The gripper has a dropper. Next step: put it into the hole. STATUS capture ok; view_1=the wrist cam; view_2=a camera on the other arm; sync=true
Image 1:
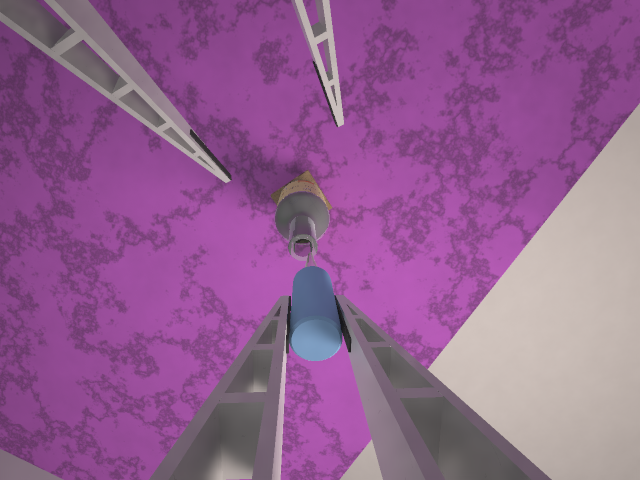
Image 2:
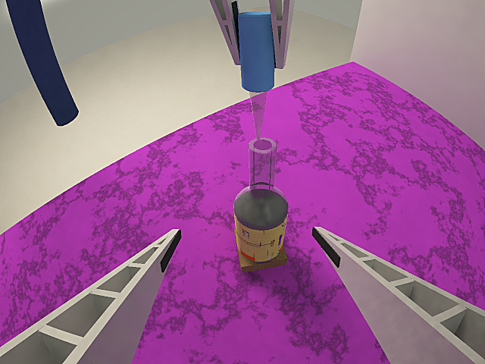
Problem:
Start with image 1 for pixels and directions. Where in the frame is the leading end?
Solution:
(310, 253)
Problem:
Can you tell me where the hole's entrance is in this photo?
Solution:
(302, 247)
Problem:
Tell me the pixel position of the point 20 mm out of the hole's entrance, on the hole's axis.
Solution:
(303, 261)
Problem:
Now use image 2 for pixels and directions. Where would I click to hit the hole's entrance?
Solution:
(262, 144)
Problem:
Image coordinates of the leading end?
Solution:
(258, 139)
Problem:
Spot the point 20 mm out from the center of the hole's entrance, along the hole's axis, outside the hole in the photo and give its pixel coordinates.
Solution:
(263, 119)
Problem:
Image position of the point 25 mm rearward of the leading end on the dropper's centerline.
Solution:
(258, 108)
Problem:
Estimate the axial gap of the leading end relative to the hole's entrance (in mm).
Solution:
0.2
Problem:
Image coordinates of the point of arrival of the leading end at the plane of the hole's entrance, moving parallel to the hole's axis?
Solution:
(258, 140)
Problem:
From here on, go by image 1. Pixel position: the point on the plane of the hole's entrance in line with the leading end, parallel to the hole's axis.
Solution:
(310, 253)
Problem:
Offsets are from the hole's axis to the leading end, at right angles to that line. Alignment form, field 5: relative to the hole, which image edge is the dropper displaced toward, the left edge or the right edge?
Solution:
Right edge
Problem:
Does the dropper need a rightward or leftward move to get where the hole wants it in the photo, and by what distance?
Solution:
Leftward, 4.6 mm
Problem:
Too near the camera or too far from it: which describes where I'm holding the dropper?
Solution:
Too far from it.
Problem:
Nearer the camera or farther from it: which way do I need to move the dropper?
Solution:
Nearer the camera.
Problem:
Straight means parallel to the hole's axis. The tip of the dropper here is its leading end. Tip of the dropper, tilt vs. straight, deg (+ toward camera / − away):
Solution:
-3°
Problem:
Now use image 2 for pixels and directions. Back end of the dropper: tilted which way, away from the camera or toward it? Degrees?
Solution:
Toward the camera, 3°
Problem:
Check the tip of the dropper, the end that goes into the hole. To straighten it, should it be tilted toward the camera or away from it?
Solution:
Toward the camera
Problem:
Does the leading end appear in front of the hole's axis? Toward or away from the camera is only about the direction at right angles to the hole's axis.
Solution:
no
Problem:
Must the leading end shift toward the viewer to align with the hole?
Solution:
yes
